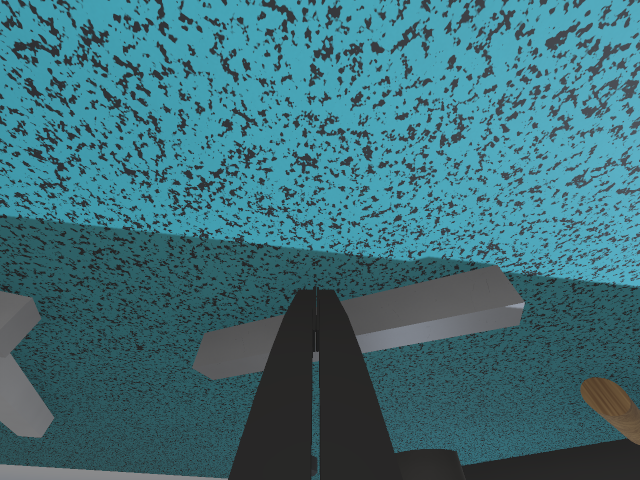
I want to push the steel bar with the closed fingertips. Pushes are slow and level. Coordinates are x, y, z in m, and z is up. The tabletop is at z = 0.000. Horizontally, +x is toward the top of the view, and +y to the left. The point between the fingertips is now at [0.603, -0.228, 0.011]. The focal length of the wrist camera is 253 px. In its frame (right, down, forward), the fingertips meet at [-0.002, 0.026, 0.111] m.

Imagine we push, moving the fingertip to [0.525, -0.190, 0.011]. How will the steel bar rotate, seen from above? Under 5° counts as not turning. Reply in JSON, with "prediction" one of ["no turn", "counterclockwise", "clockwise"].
{"prediction": "counterclockwise"}

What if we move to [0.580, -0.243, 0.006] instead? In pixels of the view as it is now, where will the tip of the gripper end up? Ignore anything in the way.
[345, 316]

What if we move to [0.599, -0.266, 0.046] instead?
[426, 391]
